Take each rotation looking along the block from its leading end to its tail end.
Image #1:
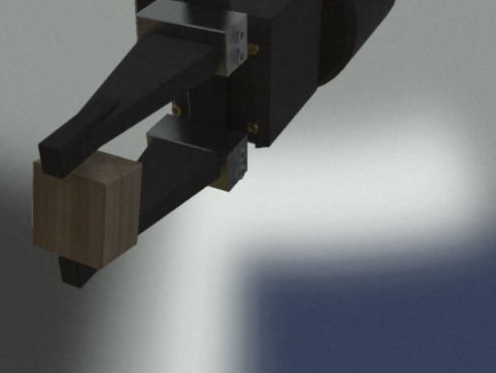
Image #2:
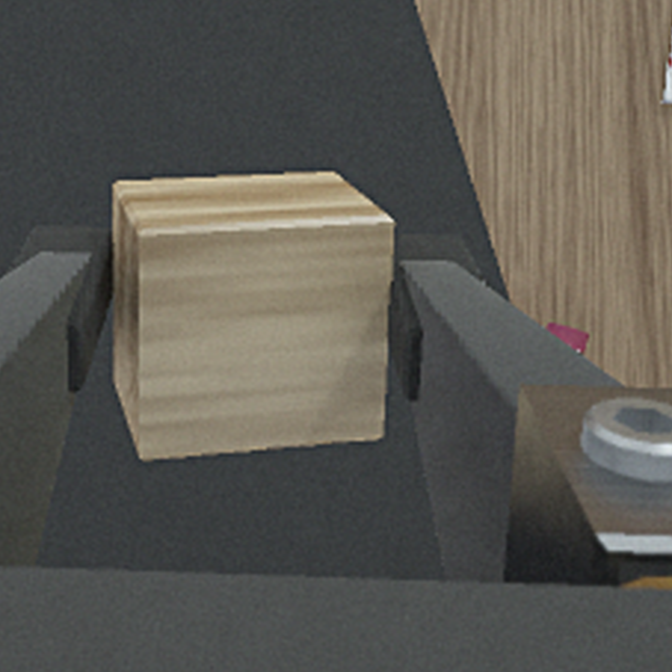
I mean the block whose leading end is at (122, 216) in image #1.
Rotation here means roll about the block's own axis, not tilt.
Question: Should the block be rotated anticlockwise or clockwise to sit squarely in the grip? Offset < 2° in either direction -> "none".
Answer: Anticlockwise
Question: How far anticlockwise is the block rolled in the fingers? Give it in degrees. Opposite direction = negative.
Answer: -14
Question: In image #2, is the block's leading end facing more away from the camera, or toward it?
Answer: Away
